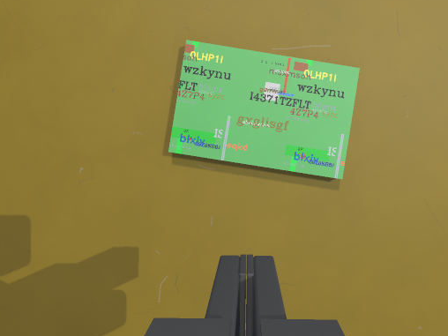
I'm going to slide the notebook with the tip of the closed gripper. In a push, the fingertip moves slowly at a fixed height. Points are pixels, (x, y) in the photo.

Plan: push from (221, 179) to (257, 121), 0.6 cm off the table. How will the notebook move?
It slides along with almost no turn.
